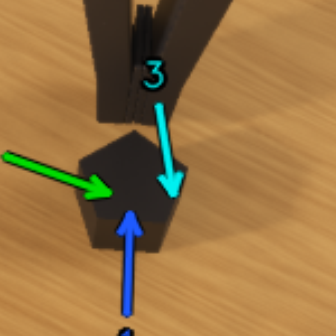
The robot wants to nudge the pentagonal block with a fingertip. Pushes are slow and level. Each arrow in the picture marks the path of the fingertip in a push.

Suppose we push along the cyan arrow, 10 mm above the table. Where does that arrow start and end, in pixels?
From (158, 105) to (173, 193)

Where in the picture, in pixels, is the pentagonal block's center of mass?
(129, 195)

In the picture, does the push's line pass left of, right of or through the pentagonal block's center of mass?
Right of it

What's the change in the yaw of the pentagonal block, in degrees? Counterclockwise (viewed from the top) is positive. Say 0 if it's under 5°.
-25
